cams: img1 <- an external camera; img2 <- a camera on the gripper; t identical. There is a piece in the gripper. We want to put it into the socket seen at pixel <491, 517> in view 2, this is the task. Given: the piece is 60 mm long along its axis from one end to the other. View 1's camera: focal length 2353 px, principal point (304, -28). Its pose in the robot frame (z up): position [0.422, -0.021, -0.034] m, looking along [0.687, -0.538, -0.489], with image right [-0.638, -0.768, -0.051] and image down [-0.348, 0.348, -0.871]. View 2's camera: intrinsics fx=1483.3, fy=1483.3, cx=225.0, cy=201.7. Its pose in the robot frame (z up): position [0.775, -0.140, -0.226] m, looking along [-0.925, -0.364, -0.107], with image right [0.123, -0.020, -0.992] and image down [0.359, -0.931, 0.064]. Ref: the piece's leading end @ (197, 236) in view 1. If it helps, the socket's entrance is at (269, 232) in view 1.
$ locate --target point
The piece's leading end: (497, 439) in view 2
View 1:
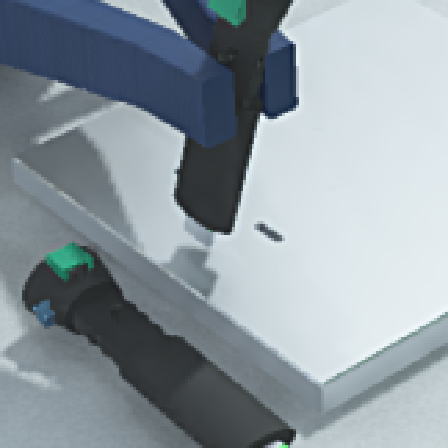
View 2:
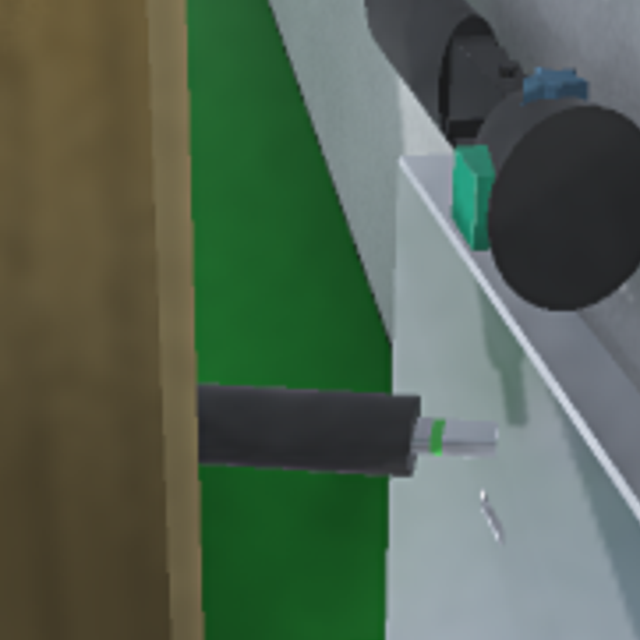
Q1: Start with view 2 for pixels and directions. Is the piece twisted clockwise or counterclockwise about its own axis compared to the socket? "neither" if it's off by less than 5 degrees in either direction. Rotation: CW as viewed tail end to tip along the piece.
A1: counterclockwise
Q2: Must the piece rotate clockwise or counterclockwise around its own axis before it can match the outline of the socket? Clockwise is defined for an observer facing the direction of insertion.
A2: clockwise
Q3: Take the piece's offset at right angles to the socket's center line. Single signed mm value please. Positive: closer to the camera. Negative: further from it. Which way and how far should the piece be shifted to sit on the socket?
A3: -10.1
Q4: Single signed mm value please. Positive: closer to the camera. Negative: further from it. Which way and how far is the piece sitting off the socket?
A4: 10.1
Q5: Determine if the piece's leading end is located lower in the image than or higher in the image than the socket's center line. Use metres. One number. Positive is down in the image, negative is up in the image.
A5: -0.0059
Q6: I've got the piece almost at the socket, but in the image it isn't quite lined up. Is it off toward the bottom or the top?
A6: top
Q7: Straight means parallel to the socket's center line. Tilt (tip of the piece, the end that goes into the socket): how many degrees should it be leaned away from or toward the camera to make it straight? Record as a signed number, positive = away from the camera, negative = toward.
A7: 16°
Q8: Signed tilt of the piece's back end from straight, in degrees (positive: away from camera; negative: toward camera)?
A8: +16°
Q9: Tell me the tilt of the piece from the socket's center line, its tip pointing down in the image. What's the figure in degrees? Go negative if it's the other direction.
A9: 9
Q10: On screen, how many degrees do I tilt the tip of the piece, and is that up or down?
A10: 9°, up
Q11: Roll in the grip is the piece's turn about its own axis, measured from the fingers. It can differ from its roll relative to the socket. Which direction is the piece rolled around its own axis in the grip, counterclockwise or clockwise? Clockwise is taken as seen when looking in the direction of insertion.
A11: counterclockwise
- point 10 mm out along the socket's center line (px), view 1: (265, 181)
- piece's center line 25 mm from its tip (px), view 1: (220, 131)
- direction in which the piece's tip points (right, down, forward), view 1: [-0.17, 0.73, 0.67]
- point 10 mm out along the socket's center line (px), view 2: (371, 528)
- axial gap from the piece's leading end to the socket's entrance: 0.0016 m
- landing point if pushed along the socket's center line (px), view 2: (518, 438)
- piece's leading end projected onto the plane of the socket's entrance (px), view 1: (198, 245)
